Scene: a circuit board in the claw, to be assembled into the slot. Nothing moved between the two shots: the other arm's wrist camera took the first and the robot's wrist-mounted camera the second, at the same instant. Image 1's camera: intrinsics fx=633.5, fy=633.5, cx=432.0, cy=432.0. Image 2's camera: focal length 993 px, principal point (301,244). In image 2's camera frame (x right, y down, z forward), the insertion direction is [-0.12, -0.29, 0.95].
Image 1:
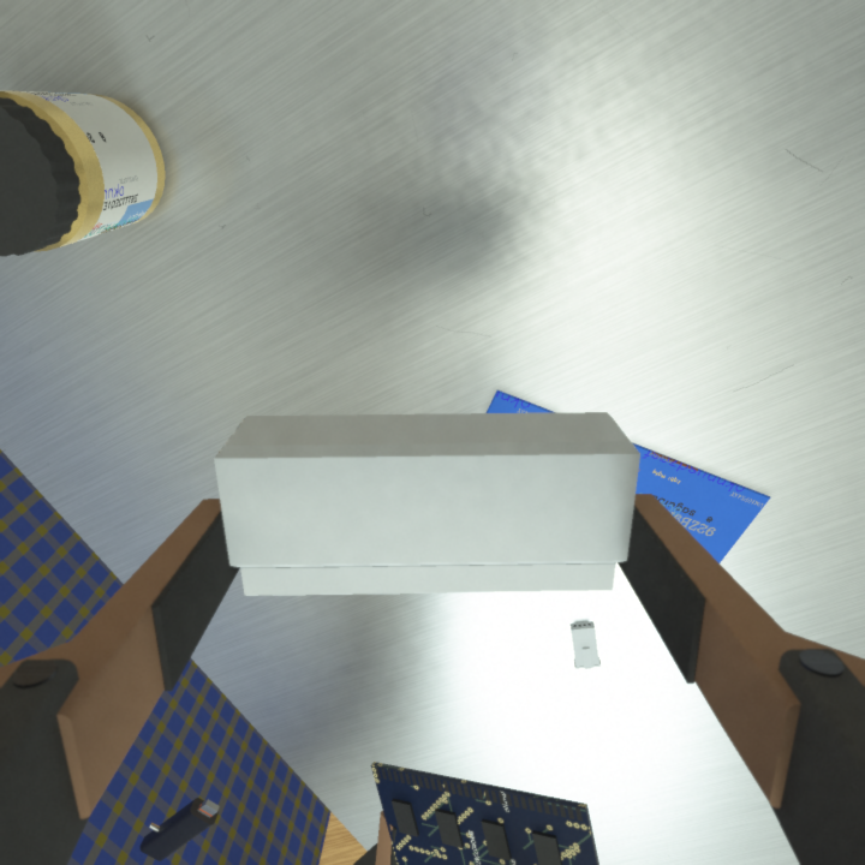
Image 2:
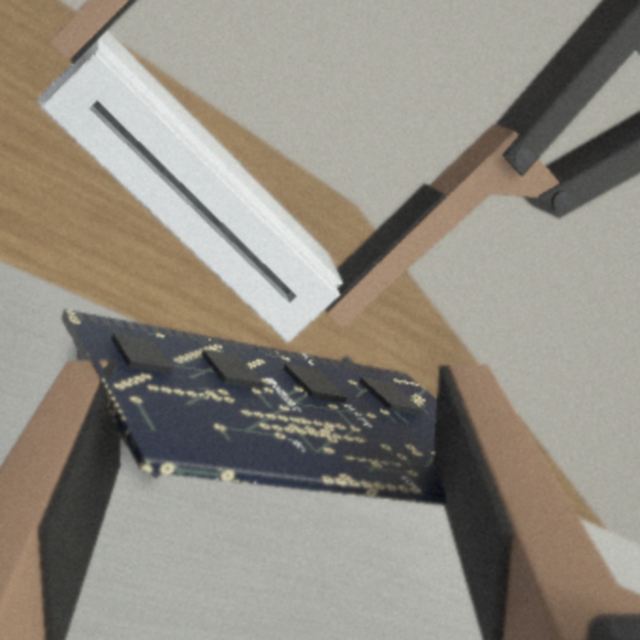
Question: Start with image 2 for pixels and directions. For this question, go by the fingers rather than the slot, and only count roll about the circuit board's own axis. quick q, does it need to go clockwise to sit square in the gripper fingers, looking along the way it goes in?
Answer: no

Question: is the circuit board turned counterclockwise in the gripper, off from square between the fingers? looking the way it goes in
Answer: no

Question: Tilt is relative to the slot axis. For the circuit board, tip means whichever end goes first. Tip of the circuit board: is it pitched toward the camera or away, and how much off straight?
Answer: Toward, 3°

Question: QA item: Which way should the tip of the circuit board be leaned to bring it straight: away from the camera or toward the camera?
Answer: The tip should be leaned 3° away from the camera.

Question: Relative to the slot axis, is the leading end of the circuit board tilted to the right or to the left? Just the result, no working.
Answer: Left

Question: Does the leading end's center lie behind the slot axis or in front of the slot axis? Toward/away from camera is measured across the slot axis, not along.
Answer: Behind

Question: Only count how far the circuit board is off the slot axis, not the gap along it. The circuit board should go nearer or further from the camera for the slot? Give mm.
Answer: Nearer, 8 mm.

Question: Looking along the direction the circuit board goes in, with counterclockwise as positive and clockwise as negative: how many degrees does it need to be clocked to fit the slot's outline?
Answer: -27°

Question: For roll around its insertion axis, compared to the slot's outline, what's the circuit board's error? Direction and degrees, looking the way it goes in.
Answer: Counterclockwise 27°

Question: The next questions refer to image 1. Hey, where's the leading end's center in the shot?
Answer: (469,782)

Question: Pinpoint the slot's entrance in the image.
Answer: (429,571)

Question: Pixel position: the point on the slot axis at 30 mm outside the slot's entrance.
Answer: (430,677)

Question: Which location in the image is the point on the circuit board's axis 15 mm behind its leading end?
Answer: (480,830)

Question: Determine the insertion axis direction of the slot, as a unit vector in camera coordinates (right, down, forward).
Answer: [-0.01, -0.93, -0.38]

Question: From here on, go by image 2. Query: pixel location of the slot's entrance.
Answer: (197,205)

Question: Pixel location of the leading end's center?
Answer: (247,347)

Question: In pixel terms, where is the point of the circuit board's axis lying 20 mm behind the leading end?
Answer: (295,399)

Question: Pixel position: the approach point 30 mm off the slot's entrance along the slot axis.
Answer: (200,244)

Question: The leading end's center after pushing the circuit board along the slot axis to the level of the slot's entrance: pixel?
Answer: (228,235)

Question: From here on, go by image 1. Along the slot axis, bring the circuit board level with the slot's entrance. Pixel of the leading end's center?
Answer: (473,571)
